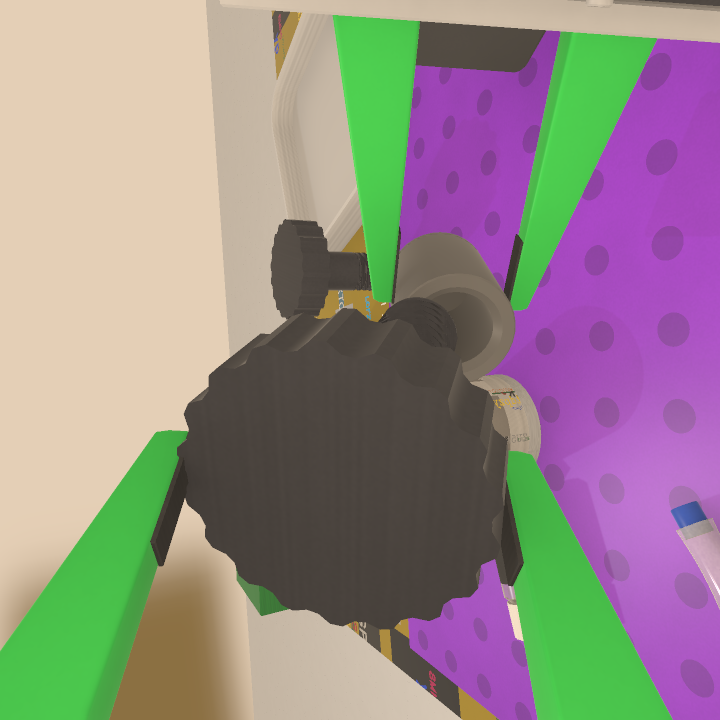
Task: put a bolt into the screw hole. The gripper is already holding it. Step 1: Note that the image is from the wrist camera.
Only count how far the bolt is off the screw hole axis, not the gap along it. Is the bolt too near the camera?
Yes
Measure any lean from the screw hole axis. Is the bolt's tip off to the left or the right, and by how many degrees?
The right, 14°
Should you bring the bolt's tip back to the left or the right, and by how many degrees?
The left, 14°
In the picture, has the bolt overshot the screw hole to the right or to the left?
It has overshot to the left.
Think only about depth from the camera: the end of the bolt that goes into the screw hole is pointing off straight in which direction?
Away from the camera
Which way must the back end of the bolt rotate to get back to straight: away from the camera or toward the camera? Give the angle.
Away from the camera, 8°
